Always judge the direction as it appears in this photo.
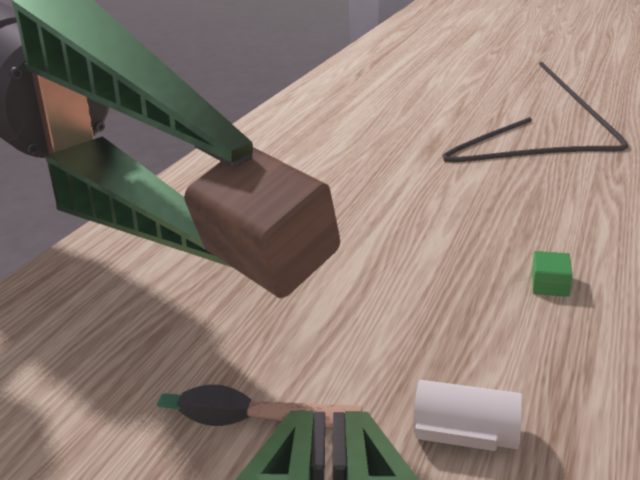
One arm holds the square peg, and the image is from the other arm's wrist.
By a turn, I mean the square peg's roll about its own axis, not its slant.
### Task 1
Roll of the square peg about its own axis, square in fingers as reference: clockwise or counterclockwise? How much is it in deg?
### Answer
Counterclockwise, 16°
